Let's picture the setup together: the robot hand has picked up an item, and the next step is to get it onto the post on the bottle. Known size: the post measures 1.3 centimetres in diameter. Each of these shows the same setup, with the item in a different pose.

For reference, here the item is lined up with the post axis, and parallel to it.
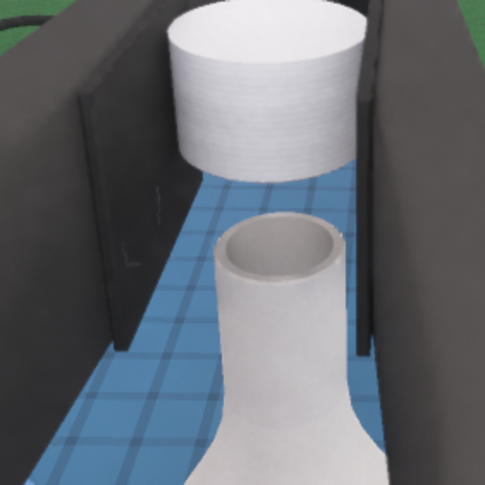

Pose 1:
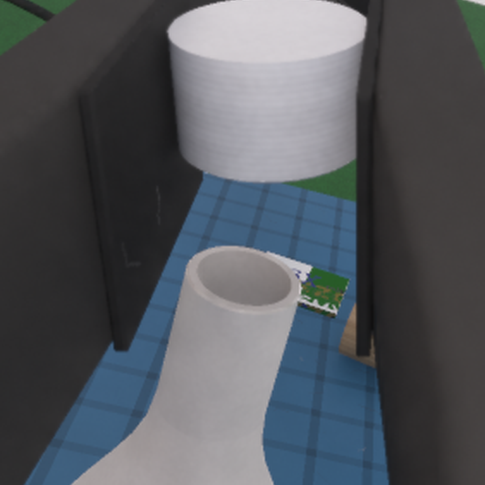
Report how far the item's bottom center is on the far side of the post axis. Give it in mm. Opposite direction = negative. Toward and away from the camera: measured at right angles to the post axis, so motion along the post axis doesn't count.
-9.3

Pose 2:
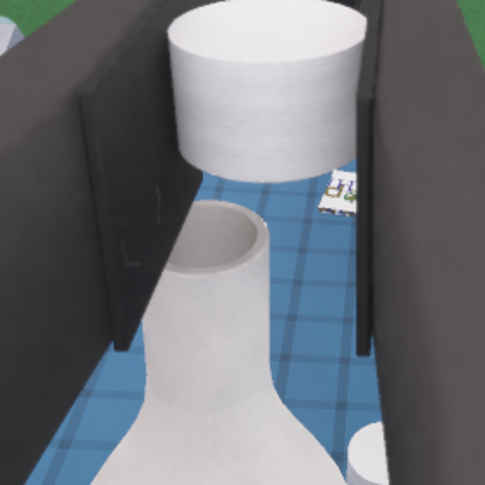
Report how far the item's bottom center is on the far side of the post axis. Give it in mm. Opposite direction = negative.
-1.5

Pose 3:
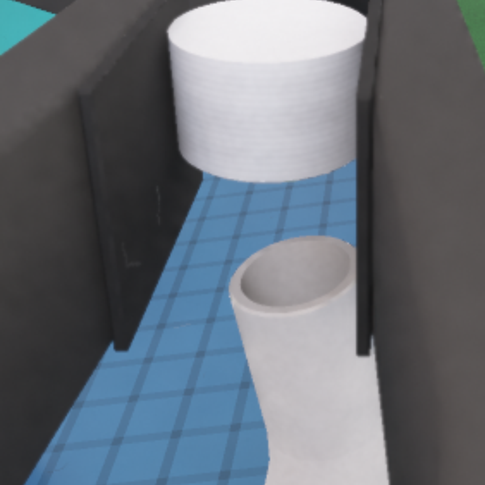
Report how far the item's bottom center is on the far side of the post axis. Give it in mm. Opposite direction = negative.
+3.7

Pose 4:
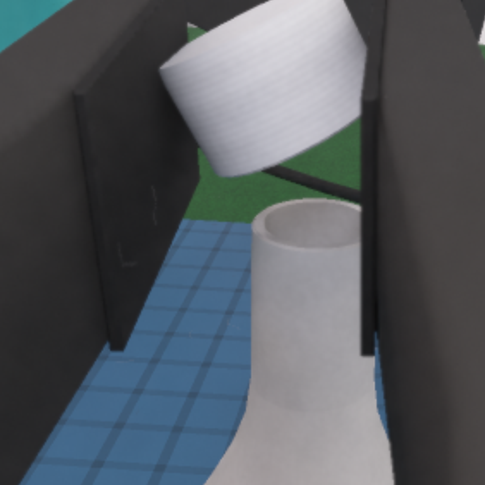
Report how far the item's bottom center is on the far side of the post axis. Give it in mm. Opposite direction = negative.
-3.9

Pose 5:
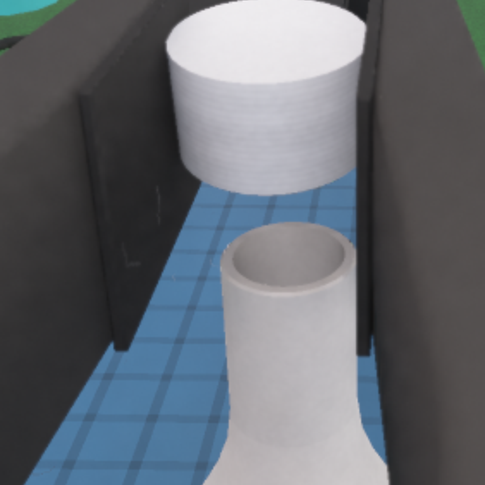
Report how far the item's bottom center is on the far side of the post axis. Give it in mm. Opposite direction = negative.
+3.3

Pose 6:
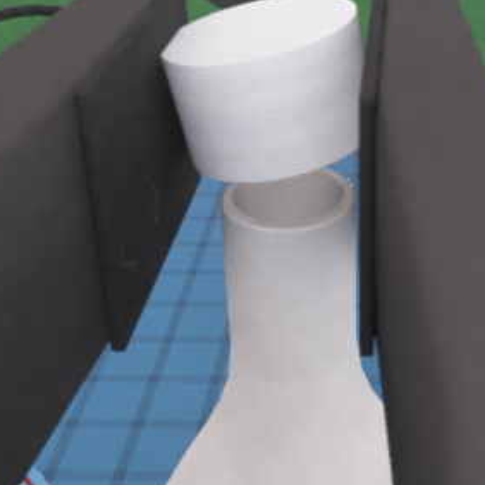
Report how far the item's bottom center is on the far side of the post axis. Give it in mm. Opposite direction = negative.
0.0

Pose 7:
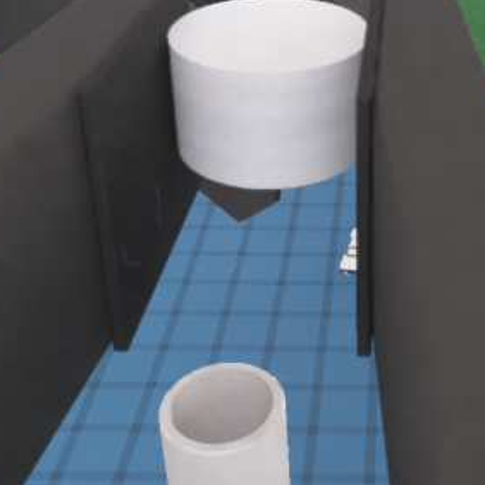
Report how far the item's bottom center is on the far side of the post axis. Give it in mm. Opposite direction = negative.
+2.7
